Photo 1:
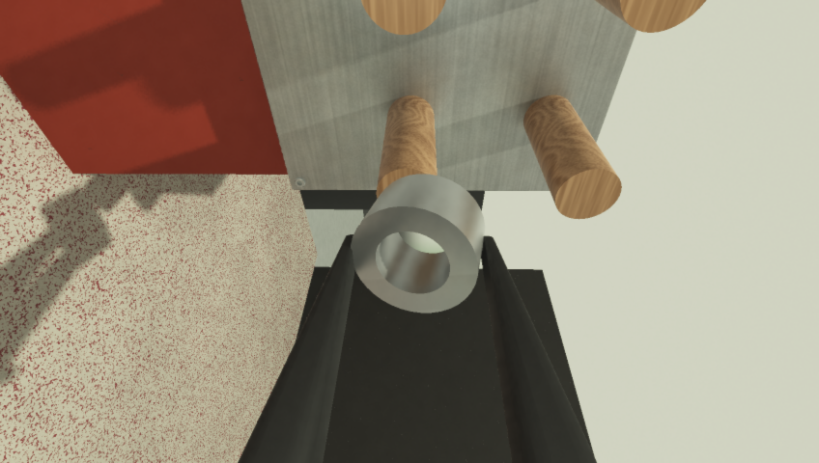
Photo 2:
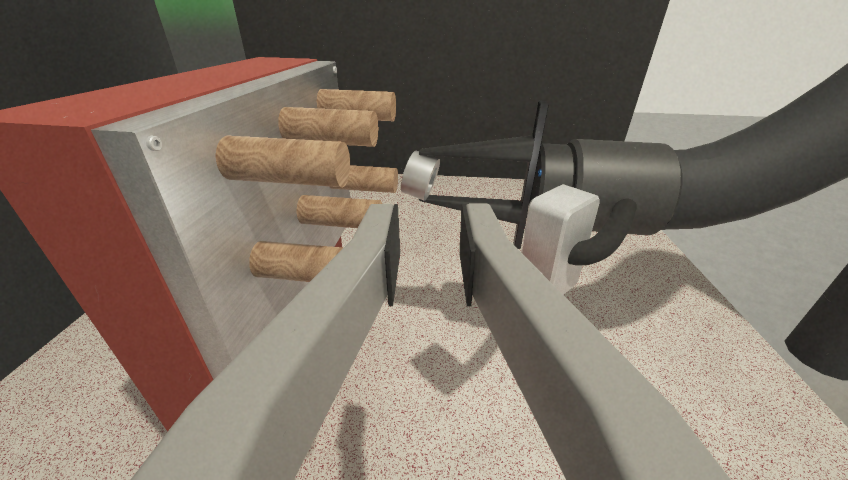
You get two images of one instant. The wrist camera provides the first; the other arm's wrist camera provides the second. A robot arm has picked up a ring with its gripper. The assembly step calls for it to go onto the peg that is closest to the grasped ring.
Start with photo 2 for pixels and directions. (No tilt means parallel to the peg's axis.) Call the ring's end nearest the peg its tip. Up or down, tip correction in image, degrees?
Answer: Down 16°
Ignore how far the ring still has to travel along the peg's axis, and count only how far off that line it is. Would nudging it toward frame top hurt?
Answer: Yes
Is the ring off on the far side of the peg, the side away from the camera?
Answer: Yes
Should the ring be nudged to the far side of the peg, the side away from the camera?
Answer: No
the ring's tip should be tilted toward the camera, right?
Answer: yes
